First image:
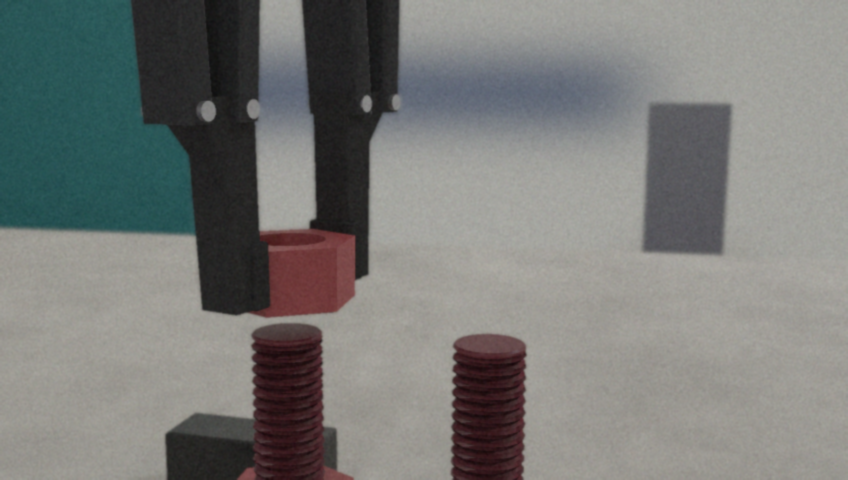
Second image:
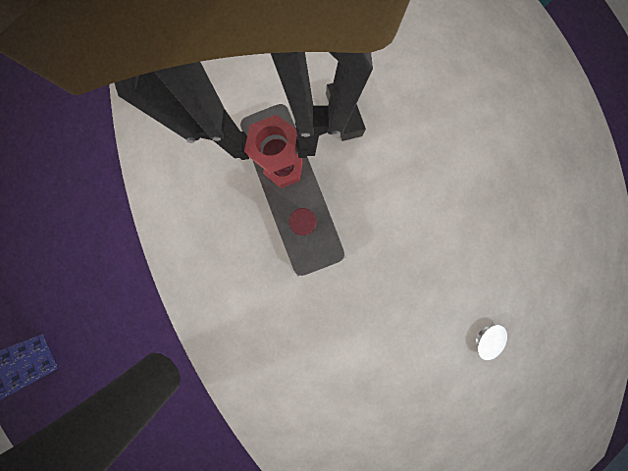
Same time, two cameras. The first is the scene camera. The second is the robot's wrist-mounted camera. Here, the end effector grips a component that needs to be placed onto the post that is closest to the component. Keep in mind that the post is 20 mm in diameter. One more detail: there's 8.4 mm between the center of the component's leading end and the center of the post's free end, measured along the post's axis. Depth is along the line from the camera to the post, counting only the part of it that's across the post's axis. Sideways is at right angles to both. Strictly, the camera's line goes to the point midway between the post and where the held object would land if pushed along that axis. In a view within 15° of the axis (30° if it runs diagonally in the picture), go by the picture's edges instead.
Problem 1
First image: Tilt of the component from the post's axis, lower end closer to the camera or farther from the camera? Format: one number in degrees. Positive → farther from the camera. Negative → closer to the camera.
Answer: 0.0
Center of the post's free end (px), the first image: (286, 331)
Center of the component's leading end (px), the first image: (289, 301)
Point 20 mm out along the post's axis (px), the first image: (285, 259)
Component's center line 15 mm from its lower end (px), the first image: (288, 246)
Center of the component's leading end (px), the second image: (274, 148)
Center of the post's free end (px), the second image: (275, 150)
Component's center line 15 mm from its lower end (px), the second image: (271, 141)
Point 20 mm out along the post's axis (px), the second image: (271, 142)
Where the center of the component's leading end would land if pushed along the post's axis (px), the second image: (276, 151)
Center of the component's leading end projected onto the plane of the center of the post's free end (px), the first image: (289, 331)

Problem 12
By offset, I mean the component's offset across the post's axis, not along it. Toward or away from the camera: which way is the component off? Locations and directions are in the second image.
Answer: Toward the camera

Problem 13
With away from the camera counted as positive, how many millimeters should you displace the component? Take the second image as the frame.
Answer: 0.7 mm
